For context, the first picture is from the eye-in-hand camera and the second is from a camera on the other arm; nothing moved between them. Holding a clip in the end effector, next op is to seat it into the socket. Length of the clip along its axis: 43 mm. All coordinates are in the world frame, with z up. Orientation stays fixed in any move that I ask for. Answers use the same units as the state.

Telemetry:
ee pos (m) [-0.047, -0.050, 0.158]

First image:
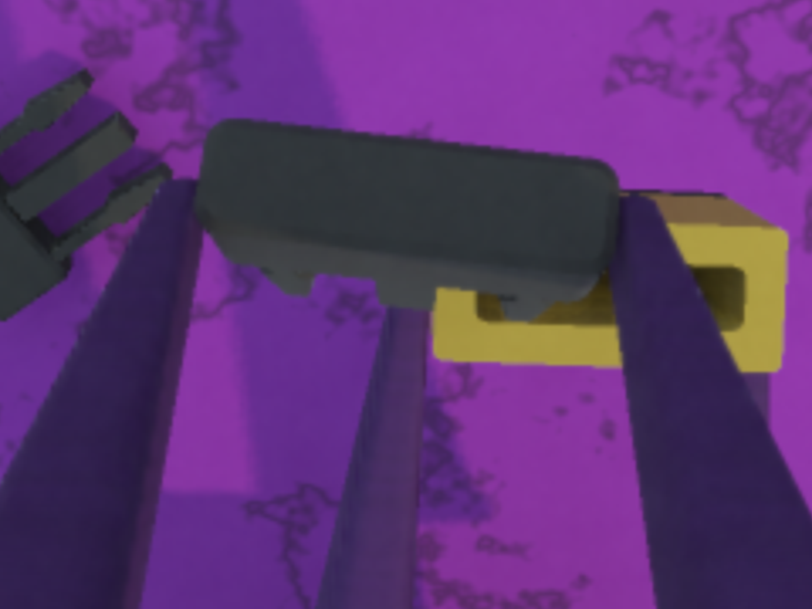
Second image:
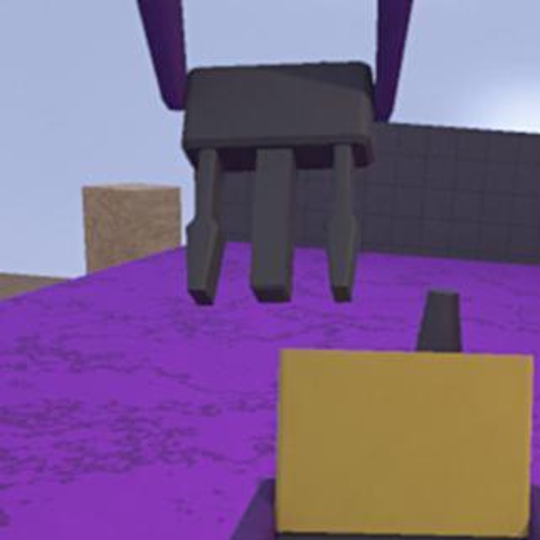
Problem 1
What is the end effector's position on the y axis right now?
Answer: -0.050
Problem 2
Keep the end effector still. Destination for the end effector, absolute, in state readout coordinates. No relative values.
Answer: [-0.047, -0.050, 0.158]
